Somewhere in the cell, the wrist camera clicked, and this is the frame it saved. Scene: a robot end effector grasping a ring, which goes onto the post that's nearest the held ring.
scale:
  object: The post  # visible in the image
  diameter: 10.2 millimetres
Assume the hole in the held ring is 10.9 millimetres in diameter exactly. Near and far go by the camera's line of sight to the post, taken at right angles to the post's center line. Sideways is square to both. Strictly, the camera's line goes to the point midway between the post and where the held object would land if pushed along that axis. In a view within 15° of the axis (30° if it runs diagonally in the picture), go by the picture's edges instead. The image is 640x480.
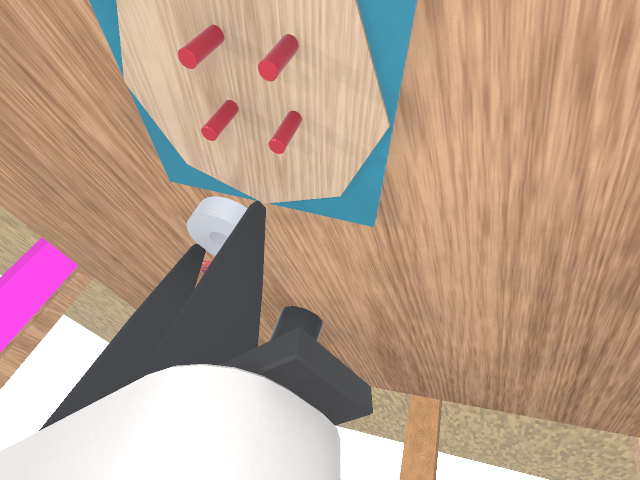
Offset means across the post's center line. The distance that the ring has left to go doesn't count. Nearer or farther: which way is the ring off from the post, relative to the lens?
Nearer
